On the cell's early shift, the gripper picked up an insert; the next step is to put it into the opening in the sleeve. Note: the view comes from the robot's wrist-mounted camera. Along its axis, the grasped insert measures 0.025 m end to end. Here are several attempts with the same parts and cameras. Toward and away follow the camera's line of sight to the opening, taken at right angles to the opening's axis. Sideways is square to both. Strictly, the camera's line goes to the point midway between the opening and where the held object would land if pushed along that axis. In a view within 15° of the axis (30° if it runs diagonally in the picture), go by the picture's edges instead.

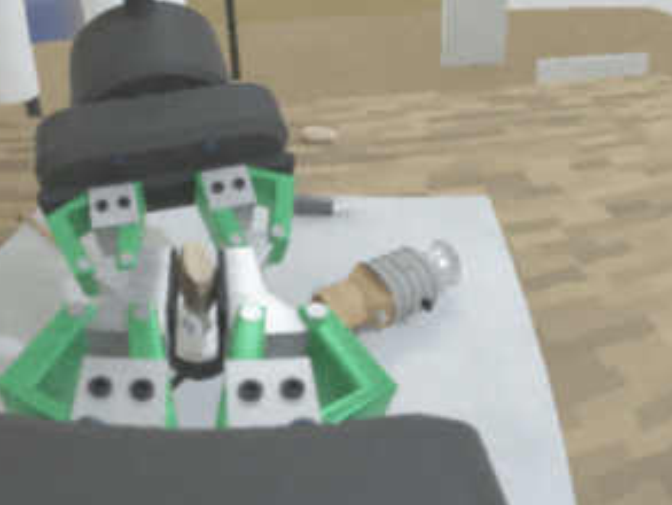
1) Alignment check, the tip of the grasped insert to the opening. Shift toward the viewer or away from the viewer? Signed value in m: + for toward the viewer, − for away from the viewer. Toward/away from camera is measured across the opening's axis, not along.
+0.0017
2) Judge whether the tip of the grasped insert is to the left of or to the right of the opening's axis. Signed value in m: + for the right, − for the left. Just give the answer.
+0.0003
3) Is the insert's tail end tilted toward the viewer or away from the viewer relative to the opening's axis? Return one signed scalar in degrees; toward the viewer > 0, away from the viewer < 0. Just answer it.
-1

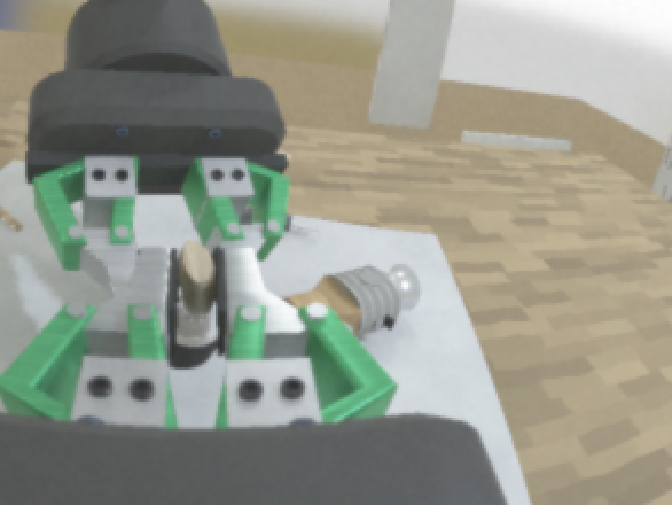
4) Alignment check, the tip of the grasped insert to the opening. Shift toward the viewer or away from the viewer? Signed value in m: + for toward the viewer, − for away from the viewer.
-0.0003
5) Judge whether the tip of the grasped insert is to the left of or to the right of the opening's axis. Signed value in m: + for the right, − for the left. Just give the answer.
+0.0002
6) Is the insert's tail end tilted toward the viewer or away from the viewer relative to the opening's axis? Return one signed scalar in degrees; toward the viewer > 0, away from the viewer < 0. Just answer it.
+6

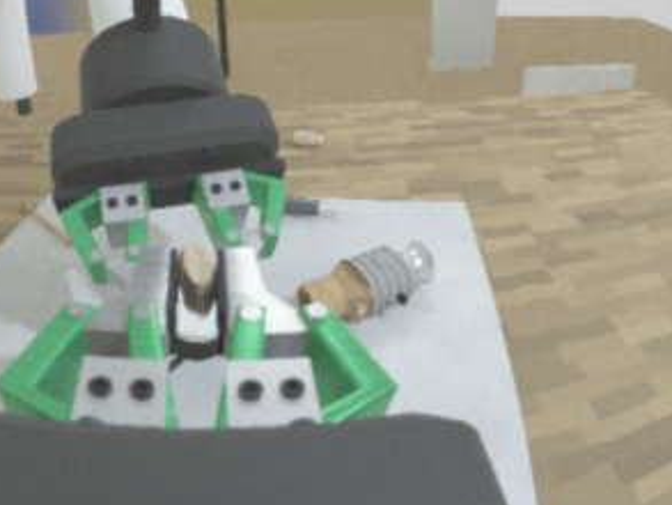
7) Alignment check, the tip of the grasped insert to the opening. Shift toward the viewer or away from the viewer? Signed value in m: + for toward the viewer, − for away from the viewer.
-0.0109
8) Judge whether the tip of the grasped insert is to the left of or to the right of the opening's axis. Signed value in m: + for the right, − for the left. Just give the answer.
-0.0003
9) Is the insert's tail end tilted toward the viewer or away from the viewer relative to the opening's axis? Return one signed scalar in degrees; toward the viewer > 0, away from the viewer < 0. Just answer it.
+1

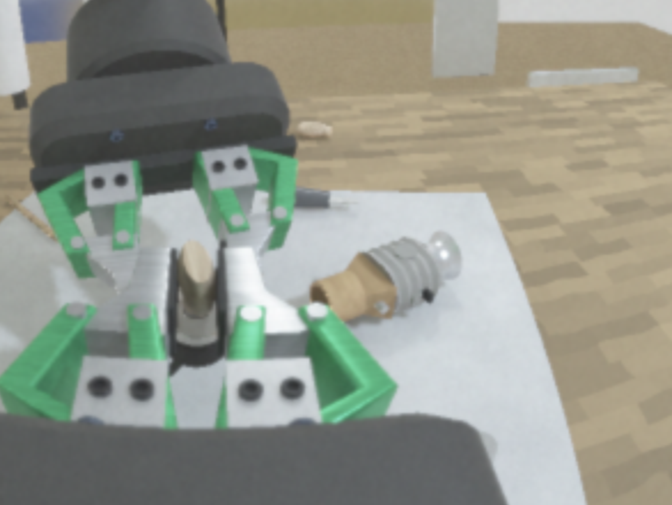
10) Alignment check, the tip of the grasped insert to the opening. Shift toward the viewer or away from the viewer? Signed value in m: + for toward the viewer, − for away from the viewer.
0.0000
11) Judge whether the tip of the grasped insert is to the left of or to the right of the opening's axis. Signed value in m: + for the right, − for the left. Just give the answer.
0.0000
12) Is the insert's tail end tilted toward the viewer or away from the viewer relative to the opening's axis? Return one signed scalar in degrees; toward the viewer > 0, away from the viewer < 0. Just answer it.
0

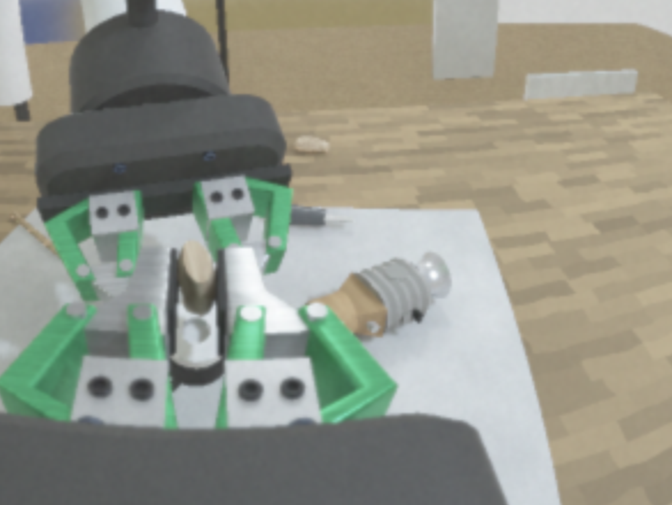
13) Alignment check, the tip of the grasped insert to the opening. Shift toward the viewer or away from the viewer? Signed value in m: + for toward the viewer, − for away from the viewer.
+0.0025
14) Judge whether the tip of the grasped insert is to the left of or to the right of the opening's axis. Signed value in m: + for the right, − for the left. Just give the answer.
+0.0002
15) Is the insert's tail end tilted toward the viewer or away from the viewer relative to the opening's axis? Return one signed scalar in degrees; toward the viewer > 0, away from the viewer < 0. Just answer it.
0

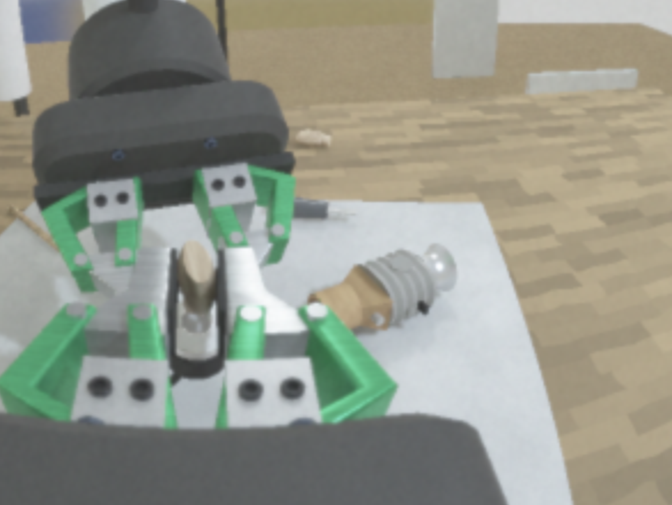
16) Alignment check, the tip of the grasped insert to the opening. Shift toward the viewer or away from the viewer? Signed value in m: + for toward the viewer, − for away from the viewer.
+0.0020
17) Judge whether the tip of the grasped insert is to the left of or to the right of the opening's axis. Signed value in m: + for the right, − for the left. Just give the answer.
-0.0001
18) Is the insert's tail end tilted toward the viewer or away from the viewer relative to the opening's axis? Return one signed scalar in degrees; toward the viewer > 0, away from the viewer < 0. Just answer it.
0

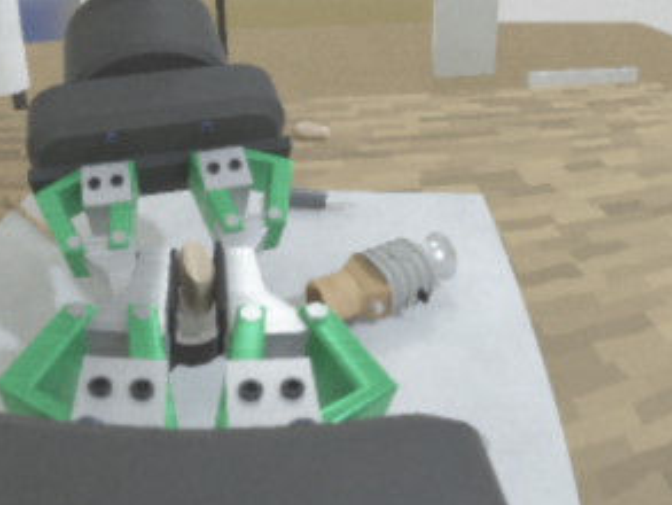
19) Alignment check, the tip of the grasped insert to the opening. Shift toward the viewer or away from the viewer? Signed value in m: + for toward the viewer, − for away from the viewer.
-0.0009
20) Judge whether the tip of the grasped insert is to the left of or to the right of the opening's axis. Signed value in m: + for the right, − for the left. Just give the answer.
+0.0017
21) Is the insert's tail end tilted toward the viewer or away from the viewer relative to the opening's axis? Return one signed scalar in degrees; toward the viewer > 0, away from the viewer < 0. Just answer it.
0
